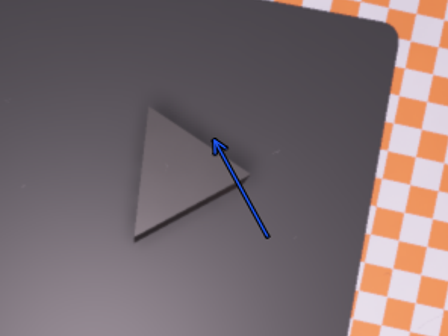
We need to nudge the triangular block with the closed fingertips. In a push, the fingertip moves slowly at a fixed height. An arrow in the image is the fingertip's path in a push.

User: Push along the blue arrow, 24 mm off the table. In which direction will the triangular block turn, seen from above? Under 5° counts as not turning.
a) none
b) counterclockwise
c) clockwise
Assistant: b
